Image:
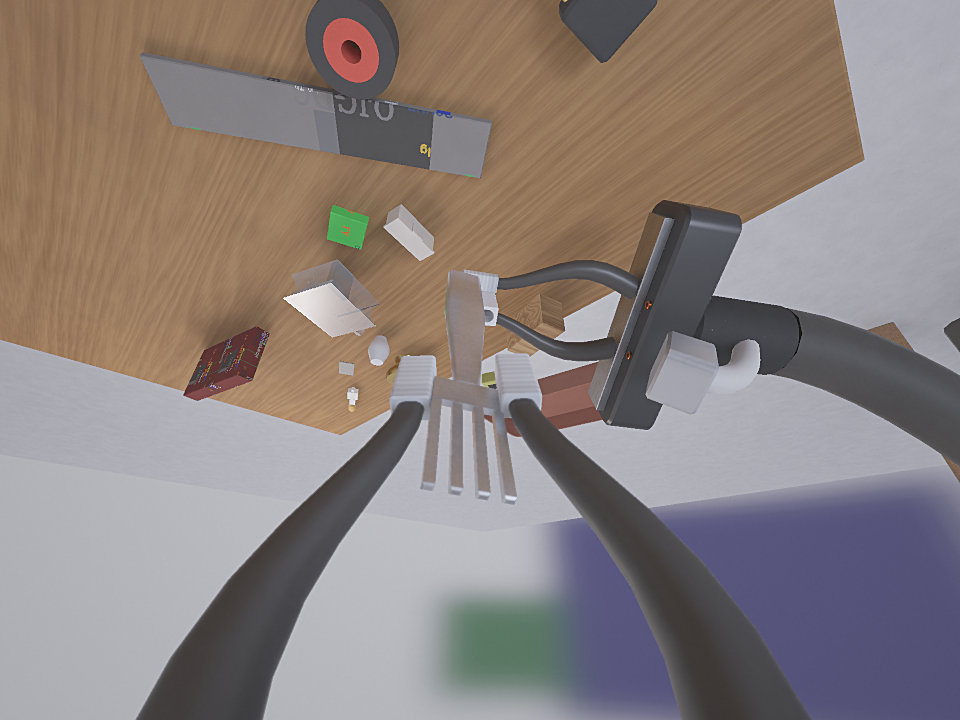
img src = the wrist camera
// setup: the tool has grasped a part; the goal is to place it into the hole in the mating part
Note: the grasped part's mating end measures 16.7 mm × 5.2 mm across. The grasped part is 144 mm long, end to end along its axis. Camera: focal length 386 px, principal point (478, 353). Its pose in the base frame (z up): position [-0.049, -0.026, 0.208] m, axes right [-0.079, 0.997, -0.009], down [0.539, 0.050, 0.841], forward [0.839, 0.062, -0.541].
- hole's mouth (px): (477, 314)
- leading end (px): (464, 275)
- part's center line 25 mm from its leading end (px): (464, 290)
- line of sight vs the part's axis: 16.3 degrees
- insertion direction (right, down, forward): [-0.04, -0.47, 0.88]
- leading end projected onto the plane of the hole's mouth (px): (464, 272)
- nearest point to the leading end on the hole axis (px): (477, 318)

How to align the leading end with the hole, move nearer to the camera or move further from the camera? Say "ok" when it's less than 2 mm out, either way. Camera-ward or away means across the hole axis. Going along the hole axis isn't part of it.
further

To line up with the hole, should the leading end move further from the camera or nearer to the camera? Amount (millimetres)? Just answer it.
further, 24.5 mm

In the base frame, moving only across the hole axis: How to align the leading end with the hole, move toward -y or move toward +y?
+y

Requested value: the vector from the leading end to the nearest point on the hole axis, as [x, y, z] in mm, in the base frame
[20.6, 8.7, 11.7]

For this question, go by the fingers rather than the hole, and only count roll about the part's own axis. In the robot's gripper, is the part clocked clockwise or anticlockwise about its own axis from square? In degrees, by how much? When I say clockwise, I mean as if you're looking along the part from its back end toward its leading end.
clockwise, 15.9 degrees

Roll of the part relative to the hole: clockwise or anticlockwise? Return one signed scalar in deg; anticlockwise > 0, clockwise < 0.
-7.7
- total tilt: 0.2 degrees
